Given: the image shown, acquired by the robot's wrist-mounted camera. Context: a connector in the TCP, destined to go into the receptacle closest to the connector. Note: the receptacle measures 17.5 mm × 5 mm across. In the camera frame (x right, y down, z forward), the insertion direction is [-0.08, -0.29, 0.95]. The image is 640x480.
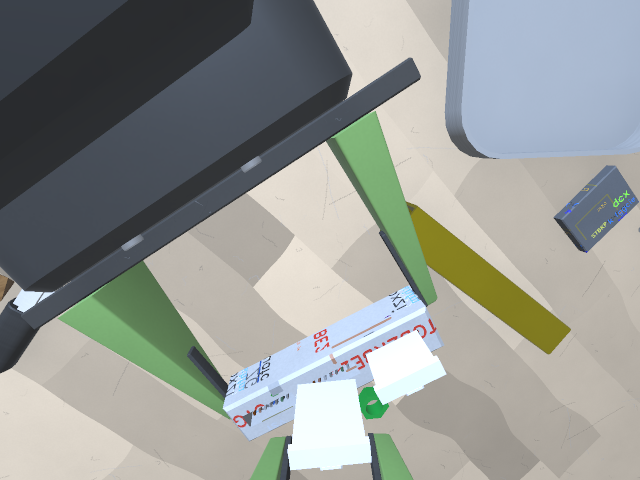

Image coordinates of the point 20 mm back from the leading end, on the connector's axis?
(329, 440)

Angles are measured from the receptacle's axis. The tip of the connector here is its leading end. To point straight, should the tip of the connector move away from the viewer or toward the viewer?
toward

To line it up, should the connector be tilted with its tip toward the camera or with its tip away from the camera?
Tilt it 6° with its tip toward the camera.

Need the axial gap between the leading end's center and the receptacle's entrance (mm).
4 mm

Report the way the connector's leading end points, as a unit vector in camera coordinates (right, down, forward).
[0.00, -0.20, 0.98]

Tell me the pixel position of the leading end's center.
(327, 387)

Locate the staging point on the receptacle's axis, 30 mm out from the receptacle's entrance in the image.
(346, 472)

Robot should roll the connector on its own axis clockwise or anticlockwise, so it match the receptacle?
anticlockwise

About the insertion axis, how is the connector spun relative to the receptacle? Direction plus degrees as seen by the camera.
CW 22°

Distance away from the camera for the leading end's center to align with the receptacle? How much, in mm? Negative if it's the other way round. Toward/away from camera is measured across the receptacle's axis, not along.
0

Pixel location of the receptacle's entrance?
(331, 379)

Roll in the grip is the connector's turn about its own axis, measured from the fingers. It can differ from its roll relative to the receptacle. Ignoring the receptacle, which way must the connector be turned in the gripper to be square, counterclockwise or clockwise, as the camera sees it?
It must be turned clockwise in the gripper.

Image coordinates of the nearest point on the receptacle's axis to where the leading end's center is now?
(332, 387)

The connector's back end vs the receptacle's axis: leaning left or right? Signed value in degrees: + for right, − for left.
-3

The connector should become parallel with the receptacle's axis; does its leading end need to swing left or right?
left

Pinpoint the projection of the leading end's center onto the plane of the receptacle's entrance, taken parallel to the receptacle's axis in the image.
(326, 379)

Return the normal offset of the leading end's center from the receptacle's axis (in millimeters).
2 mm
